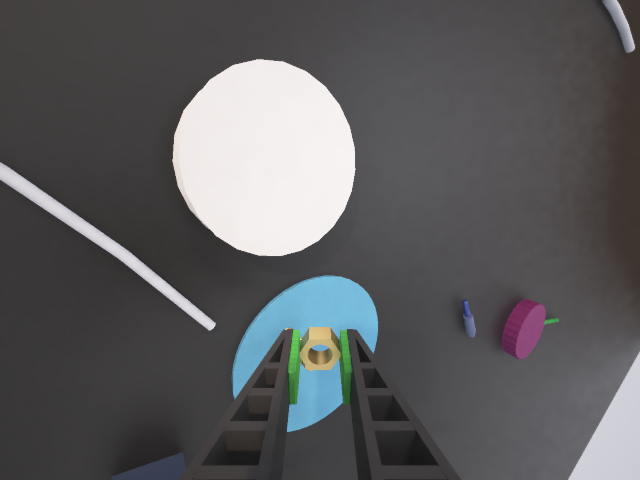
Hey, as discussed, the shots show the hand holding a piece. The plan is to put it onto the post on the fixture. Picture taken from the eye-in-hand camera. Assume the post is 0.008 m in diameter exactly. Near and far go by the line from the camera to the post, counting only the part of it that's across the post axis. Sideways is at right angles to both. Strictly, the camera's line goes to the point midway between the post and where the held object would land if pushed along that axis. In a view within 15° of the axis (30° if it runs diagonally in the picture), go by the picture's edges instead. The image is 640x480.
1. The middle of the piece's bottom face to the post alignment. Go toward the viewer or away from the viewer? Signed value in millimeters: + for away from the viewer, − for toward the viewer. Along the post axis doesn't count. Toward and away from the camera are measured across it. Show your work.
Leading end at [320, 341], post at [313, 363]
Gap along the axis ≈ 15.2 mm
Pushed straight on, it lands at [300, 322]
Its miss has a component of 37.3 px toward the viewer
Scale that way ≈ 1.75 px/mm
Offset = 37.3 / 1.75 = 21.3 mm
=> 21.3
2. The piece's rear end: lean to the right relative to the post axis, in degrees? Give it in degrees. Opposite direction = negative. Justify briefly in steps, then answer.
Leading end at [320, 341]
10 mm back along its center line: [320, 361]
If it were straight, that would be at [336, 356]
The difference has a component of 15.1 px to the left
At about 3.15 px/mm, that's 15.1 / 3.15 = 4.8 mm
Its rear end leans asin(4.8 / 10) = 29° that way, so its leading end points to the right
=> -29
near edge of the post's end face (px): [308, 358]
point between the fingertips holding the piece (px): [319, 344]
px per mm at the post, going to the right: 2.4
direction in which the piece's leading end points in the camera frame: [0.00, -0.34, 0.94]
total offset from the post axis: 22.6 mm
